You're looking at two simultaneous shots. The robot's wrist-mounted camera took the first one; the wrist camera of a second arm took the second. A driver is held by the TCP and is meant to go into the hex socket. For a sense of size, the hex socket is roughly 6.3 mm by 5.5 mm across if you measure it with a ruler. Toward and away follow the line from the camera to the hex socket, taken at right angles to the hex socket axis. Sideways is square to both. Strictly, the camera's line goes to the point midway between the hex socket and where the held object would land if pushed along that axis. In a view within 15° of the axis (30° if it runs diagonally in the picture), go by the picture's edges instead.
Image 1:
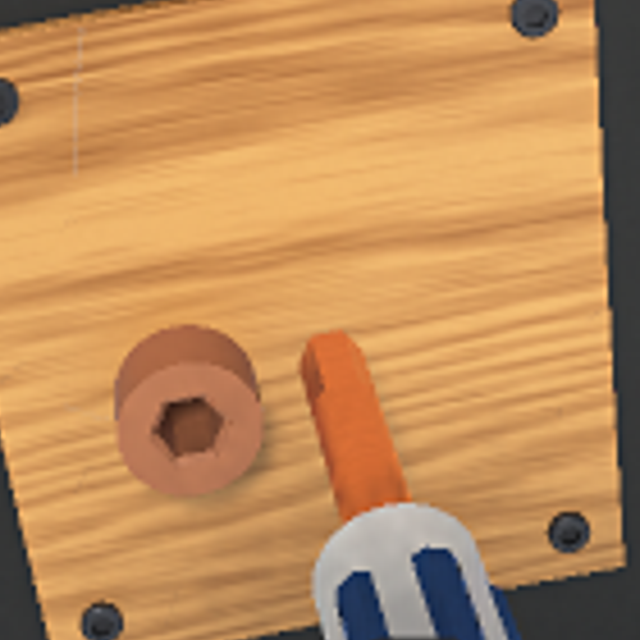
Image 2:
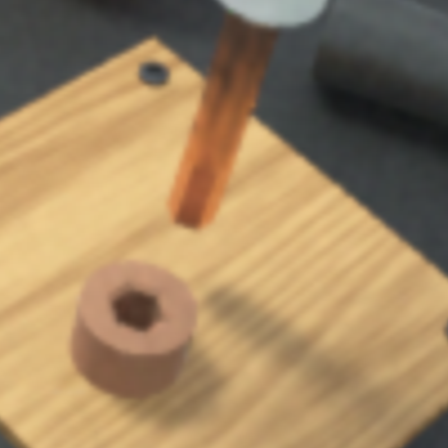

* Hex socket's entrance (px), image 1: (190, 430)
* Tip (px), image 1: (330, 356)
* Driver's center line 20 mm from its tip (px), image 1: (364, 472)
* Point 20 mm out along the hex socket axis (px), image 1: (206, 543)
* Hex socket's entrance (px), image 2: (138, 306)
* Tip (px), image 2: (189, 214)
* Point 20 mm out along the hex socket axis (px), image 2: (171, 179)
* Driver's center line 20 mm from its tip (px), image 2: (231, 89)
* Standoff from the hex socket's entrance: 1.6 mm
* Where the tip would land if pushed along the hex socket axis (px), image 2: (187, 224)
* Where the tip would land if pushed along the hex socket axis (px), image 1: (328, 348)

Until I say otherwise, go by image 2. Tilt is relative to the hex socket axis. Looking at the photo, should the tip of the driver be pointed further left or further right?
It should be pointed further right.

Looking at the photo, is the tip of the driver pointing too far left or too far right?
It's pointing too far left.

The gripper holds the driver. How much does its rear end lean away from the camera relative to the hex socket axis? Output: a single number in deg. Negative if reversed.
-1

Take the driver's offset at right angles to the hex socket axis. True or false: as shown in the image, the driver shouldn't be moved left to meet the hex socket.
False

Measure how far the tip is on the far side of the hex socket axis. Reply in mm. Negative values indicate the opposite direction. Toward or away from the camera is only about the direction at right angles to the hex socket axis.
14.0

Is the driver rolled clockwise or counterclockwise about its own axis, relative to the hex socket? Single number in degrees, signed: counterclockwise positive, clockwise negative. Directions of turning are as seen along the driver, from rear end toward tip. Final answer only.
2

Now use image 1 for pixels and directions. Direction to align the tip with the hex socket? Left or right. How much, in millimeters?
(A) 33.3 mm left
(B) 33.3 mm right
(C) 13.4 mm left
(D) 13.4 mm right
C

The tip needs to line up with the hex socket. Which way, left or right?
Left

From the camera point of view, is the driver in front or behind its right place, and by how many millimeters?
In front, 5.1 mm

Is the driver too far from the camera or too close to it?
Too close to the camera, by 5.1 mm.
